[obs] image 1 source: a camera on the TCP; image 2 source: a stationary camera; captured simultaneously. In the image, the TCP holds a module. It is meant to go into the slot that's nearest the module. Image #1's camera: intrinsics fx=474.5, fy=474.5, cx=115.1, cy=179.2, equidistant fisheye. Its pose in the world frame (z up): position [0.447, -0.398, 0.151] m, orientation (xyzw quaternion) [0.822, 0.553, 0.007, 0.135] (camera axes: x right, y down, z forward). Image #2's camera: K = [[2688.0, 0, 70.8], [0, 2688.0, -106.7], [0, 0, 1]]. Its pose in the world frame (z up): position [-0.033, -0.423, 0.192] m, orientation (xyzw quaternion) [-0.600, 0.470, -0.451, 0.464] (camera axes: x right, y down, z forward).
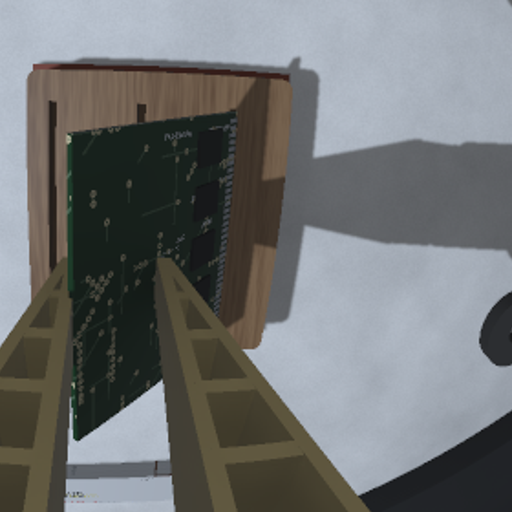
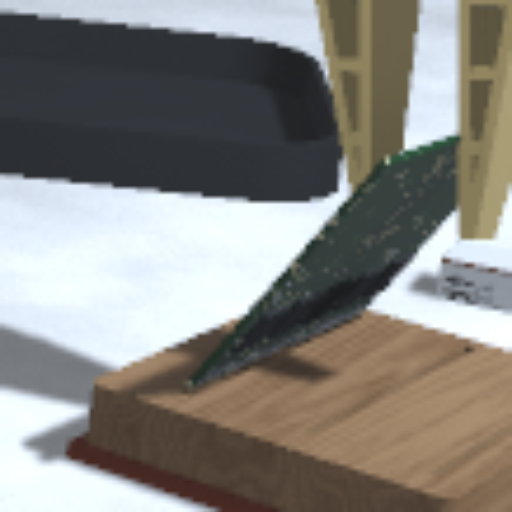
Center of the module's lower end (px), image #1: (225, 233)
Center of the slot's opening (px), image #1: (224, 231)
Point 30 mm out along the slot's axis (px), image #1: (233, 272)
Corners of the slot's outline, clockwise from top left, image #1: (229, 110), (238, 111), (216, 333), (208, 333)
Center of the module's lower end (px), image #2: (277, 347)
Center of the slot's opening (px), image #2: (277, 352)
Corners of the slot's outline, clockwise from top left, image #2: (182, 392), (353, 314), (363, 317), (193, 395)
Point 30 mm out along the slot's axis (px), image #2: (295, 211)
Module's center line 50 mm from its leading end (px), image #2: (426, 180)
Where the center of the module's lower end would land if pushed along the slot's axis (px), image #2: (276, 352)
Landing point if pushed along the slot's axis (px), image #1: (225, 231)
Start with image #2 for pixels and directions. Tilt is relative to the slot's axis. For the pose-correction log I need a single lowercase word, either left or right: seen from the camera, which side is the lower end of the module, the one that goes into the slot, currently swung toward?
left
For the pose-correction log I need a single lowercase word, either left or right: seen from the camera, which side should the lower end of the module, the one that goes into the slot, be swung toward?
right
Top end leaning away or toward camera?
toward
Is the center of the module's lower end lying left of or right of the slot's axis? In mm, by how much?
Left, 0.2 mm
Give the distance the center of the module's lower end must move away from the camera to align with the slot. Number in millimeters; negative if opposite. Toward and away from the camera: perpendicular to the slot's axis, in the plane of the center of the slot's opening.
-0.4
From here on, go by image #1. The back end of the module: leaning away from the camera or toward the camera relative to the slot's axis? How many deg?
Toward, 11°
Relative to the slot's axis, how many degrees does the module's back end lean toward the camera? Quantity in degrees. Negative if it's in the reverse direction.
11
